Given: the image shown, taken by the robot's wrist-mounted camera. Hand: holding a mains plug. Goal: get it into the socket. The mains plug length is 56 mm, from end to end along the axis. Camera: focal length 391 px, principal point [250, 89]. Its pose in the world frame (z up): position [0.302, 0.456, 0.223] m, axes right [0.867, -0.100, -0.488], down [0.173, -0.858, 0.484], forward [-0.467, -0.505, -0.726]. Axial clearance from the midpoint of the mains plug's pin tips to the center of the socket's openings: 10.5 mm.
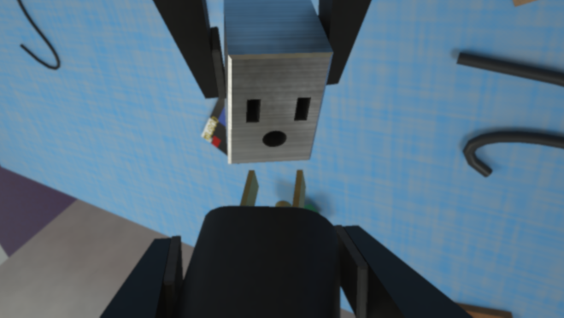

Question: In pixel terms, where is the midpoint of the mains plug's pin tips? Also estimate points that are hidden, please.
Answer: [280, 190]
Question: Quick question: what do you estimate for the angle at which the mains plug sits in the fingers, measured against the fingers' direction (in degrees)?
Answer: 31 degrees
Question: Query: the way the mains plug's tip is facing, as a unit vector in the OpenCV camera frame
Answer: [0.19, -0.57, 0.80]
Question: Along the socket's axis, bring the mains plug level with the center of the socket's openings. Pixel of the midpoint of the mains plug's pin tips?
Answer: [275, 159]
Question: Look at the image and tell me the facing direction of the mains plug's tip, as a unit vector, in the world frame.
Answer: [-0.31, 0.07, -0.95]
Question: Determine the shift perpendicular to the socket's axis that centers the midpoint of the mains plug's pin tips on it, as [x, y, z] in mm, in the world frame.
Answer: [2.4, 14.7, 2.0]
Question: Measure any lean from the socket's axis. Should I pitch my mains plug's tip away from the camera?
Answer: No.
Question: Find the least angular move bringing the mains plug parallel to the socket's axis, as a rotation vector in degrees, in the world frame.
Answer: [8, 15, -1]
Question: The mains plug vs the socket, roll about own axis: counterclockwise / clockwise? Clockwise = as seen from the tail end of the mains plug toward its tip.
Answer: Counterclockwise
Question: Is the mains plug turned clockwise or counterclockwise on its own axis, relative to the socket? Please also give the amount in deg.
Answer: Counterclockwise, 14 degrees
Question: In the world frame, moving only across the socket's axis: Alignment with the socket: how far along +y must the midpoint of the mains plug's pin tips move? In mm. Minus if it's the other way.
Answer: 14.7
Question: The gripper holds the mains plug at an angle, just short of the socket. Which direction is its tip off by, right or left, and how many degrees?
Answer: Right, 15 degrees
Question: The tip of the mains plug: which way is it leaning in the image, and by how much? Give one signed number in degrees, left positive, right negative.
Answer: -15°
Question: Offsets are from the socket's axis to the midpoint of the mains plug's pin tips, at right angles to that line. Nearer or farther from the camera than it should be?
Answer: farther
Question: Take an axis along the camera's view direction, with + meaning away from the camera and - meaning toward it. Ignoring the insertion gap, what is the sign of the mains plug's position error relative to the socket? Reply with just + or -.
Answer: +
